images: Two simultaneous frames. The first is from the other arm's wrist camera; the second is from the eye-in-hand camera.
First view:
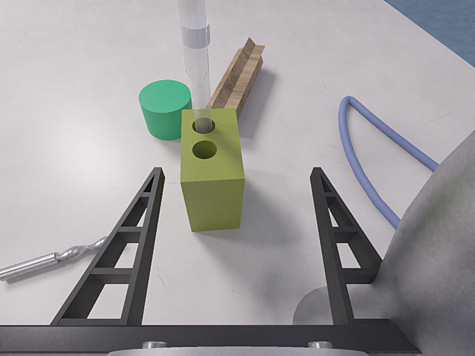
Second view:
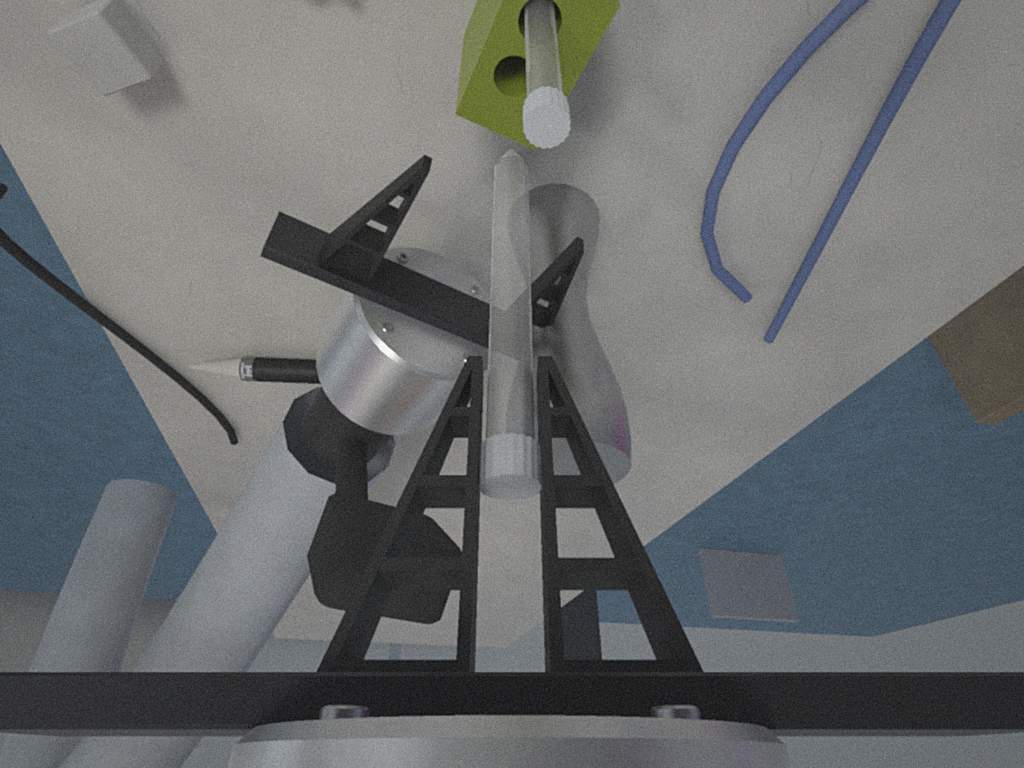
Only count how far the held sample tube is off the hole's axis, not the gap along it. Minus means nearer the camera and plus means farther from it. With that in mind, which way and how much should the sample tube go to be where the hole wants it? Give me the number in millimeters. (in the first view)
+1.2 mm

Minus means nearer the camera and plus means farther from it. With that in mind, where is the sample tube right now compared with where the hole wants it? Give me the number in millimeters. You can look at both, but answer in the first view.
-1.2 mm

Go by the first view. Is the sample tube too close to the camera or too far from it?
Too close
